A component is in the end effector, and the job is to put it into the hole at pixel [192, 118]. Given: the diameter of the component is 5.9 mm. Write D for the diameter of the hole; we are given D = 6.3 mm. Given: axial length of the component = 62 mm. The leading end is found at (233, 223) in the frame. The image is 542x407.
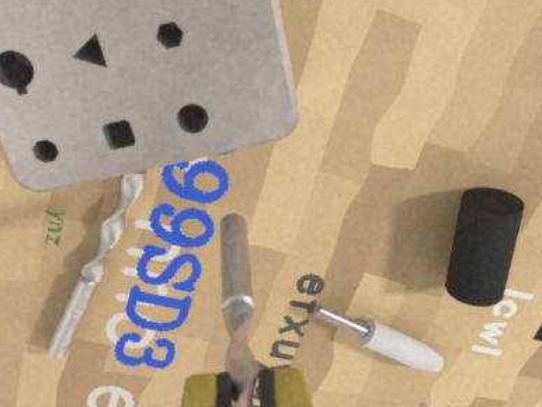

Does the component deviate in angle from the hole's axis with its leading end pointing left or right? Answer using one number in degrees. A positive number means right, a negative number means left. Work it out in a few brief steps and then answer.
Leading end at (233, 223)
30 mm back along its center line: (239, 316)
If it were straight, that would be at (240, 304)
The difference has a component of 1.3 px left
At about 5.55 px/mm, that's 1.3 / 5.55 = 0.2 mm
Its rear end leans asin(0.2 / 30) = 0° that way
Answer: 0

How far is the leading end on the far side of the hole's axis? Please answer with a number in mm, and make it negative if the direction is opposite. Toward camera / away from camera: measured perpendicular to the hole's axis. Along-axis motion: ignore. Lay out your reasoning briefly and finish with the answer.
Leading end at (233, 223), hole at (192, 118)
Gap along the axis ≈ 3.0 mm
Pushed straight in, it lands at (232, 216)
Its miss has a component of 99.0 px farther from the camera
Scale that way ≈ 4.29 px/mm
Offset = 99.0 / 4.29 = 23.1 mm
Answer: 23.1

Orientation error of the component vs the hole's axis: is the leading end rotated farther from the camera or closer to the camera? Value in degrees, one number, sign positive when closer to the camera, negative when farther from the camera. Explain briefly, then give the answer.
If it were straight, the component would be seen about 29° from end-on
It's seen about 34° from end-on
Its rear end leans 34 - 29 = 5° farther from the camera, so its leading end points closer to the camera
Answer: 5
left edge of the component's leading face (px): (222, 223)
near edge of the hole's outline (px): (191, 103)
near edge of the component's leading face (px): (232, 214)
